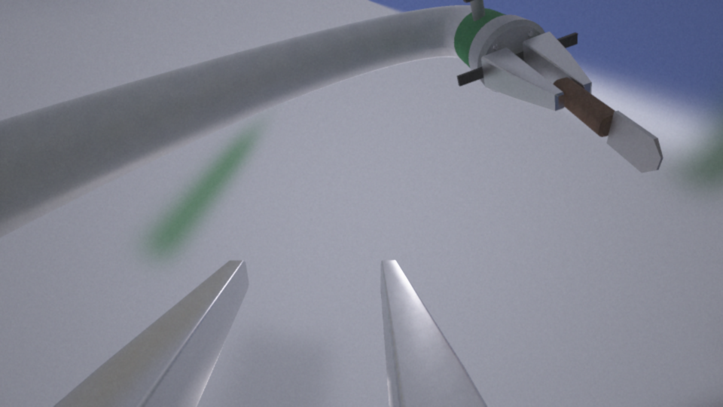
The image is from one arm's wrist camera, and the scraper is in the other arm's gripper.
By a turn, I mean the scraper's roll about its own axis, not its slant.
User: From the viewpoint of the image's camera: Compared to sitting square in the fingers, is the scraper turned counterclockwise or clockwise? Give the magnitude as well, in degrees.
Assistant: Clockwise, 5°
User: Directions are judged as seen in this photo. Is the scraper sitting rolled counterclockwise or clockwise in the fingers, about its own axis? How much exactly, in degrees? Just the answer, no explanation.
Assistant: Clockwise, 5°
